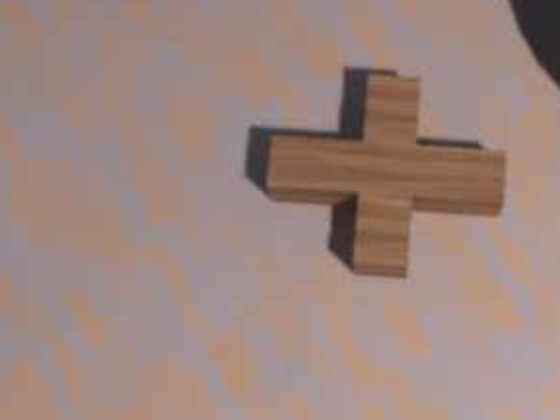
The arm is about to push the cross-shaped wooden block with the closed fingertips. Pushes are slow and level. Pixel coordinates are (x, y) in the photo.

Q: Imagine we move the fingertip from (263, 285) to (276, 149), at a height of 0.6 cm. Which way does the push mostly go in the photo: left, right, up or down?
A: up

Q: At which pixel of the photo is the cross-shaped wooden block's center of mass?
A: (387, 176)

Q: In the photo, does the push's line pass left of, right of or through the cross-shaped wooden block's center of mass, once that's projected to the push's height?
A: Left of it

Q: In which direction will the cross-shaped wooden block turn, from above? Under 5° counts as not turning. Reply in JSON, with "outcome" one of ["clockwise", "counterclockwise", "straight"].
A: {"outcome": "clockwise"}
